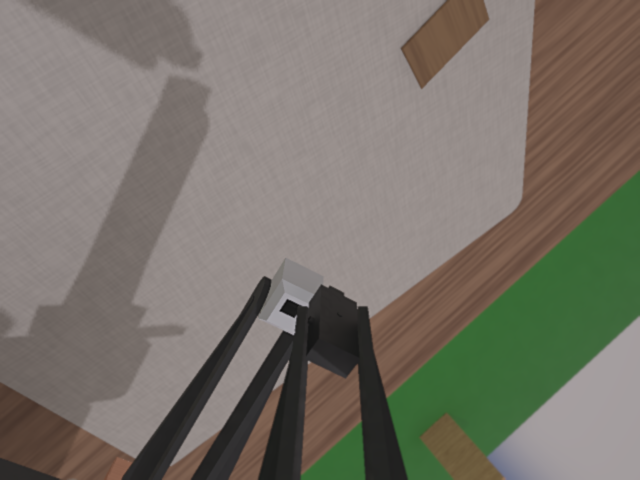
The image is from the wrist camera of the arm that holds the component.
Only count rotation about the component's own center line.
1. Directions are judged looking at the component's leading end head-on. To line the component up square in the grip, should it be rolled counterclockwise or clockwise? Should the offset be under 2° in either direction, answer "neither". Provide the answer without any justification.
Clockwise
